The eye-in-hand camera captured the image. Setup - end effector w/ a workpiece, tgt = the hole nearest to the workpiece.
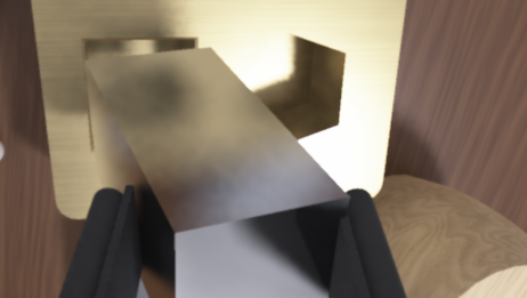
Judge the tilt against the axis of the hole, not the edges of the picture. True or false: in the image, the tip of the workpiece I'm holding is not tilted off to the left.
False
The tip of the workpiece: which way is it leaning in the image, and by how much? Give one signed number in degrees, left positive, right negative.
11°
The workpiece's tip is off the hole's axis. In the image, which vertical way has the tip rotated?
Up
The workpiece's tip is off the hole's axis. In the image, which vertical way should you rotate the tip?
Down
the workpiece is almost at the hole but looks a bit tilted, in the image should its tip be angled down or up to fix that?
its tip should be angled down.
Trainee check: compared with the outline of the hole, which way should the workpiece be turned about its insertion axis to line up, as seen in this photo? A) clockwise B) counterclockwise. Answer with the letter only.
A
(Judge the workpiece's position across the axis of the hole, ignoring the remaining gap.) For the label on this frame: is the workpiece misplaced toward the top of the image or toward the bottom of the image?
Top
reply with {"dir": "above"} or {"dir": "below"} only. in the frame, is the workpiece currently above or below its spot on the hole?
{"dir": "above"}
